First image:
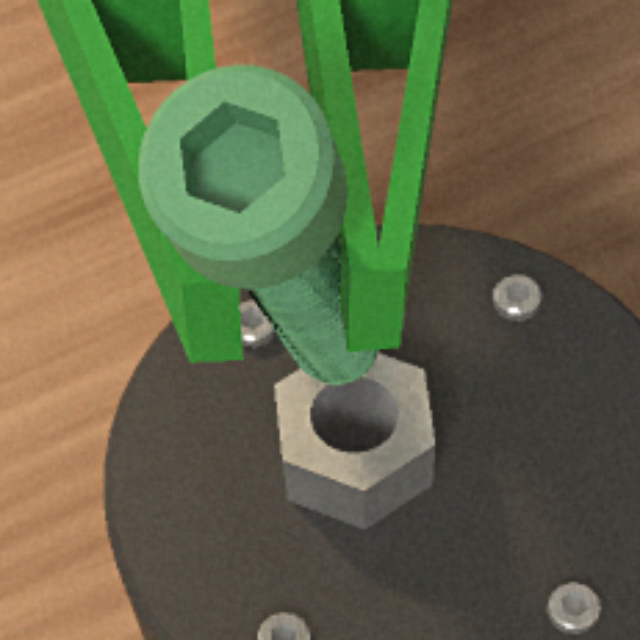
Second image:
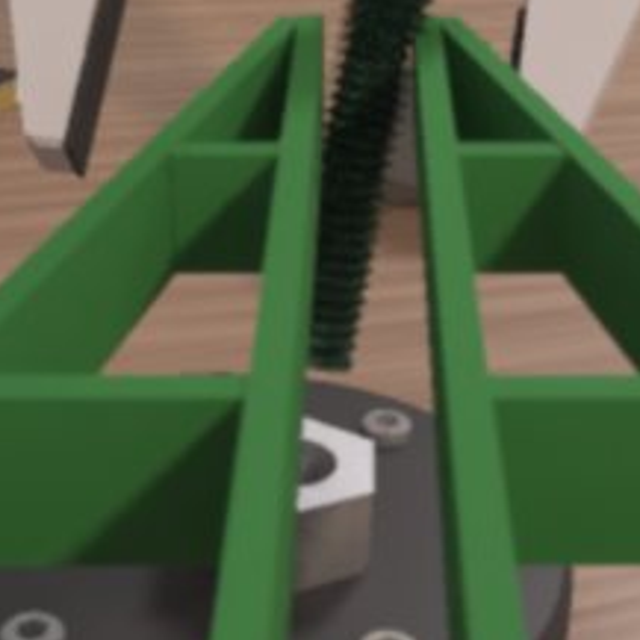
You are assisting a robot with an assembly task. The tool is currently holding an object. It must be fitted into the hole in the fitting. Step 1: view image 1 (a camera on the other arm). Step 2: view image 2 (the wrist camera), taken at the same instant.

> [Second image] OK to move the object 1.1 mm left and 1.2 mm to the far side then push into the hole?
Not yet. Swing the object's back end 10° left and 18° to the near side, pivoting on its lower end. Then make that move, and guide it straight in.
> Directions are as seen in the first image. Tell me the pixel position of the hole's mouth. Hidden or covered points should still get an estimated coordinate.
(354, 414)
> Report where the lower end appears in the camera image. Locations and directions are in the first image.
(337, 342)
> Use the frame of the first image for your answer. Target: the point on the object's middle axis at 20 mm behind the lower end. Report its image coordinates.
(295, 268)
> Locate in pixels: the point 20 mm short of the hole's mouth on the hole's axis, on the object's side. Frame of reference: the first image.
(349, 282)
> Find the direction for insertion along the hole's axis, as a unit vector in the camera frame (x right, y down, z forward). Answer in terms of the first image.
[0.00, 0.38, 0.93]
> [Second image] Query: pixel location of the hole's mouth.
(289, 461)
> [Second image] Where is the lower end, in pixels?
(307, 361)
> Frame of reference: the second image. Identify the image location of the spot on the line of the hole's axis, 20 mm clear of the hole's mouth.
(299, 245)
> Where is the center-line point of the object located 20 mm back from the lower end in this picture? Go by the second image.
(359, 127)
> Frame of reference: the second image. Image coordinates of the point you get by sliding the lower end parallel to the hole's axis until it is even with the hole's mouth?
(301, 469)
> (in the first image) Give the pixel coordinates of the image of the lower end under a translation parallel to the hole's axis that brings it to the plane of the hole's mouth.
(340, 404)
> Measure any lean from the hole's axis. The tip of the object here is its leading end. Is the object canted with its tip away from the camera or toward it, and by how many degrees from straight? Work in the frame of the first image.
Tip away from the camera, 18°
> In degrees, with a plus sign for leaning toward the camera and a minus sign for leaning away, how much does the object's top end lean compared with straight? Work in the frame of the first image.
+18°
